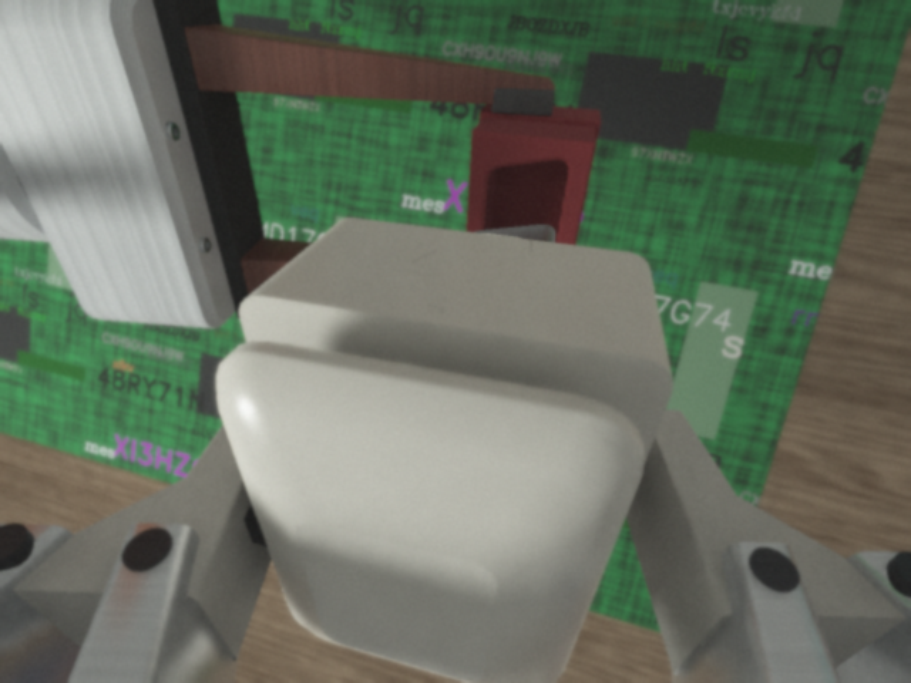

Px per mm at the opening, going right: 3.5
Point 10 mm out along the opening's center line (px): x=517, y=234

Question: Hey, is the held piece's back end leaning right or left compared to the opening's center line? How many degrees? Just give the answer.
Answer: Left, 1 deg

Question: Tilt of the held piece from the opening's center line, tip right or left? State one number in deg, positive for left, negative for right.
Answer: -1
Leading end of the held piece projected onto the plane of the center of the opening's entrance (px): x=517, y=240
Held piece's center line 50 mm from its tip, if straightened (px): x=464, y=426
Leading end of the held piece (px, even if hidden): x=505, y=283
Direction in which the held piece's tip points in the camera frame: [0.24, -0.56, 0.80]
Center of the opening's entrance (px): x=521, y=220
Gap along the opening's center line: 26.8 mm

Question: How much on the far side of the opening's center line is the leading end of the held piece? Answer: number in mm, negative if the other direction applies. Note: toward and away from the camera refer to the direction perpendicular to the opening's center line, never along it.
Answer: 6.1

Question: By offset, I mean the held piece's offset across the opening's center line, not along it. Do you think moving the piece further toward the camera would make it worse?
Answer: No
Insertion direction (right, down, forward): [0.22, -0.56, 0.80]
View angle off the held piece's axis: 29 deg
